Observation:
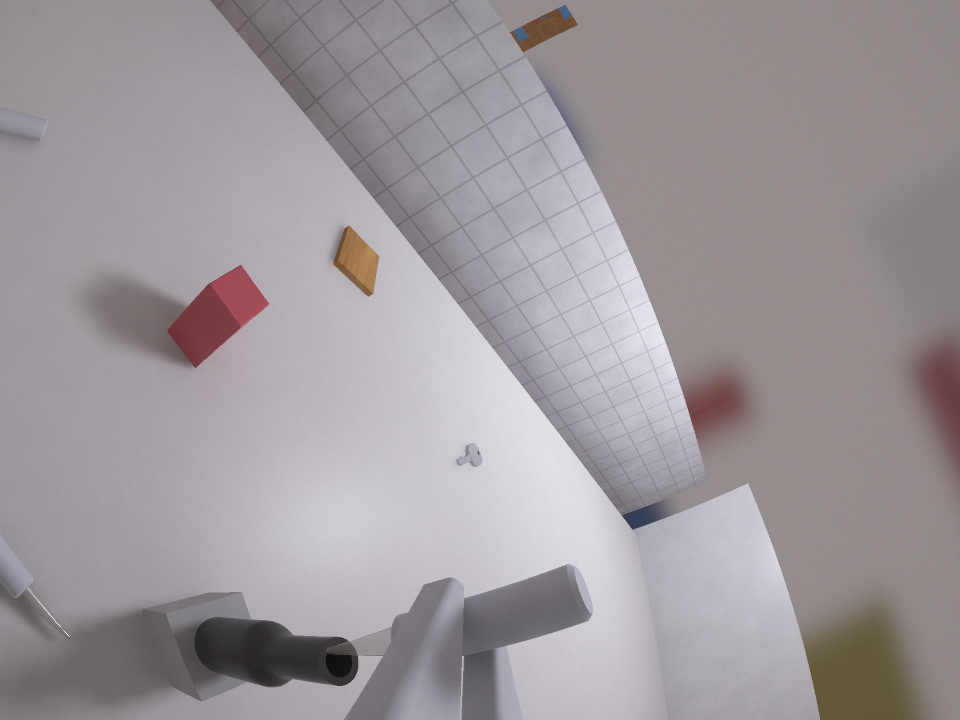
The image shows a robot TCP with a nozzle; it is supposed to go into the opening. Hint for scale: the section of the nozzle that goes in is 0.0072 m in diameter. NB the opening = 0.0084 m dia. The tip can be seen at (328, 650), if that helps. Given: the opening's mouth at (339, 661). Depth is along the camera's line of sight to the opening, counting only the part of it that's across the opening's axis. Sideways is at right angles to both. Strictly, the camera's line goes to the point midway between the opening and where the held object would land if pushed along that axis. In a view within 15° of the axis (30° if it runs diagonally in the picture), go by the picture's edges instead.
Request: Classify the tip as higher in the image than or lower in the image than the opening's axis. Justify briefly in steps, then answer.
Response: Tip at (328, 650), opening at (339, 661)
Gap along the axis ≈ 1.5 mm
Pushed straight in, it lands at (324, 650)
Its miss has a component of 9.8 px toward the top of the picture
Scale that way ≈ 3.95 px/mm
Offset = 9.8 / 3.95 = 2.5 mm
Answer: higher

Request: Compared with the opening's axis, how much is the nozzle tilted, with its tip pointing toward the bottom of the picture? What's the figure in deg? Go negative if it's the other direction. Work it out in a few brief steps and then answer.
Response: Tip at (328, 650)
50 mm back along its center line: (537, 606)
If it were straight, that would be at (532, 640)
The difference has a component of 34.8 px toward the top of the picture
At about 5.43 px/mm, that's 34.8 / 5.43 = 6.4 mm
Its tail end leans asin(6.4 / 50) = 7° that way, so its tip points toward the bottom of the picture
Answer: 7

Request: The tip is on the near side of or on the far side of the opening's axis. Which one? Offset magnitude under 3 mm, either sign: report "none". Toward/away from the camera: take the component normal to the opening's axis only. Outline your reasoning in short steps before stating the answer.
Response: Tip at (328, 650), opening at (339, 661)
Gap along the axis ≈ 1.5 mm
Pushed straight in, it lands at (324, 650)
Its miss has a component of 14.8 px to the near side
Scale that way ≈ 3.26 px/mm
Offset = 14.8 / 3.26 = 4.5 mm
Answer: near side

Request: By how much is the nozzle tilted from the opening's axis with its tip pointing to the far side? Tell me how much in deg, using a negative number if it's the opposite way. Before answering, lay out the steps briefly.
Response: If it were straight, the nozzle would be seen about 40° from end-on
It's seen about 47° from end-on
Its tail end leans 47 - 40 = 7° to the far side, so its tip points to the near side
Answer: -7
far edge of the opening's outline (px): (352, 661)
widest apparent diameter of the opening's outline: 33 px
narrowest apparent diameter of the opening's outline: 26 px
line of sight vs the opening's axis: 41°
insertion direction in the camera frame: [-0.84, 0.41, 0.35]
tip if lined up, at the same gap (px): (343, 661)
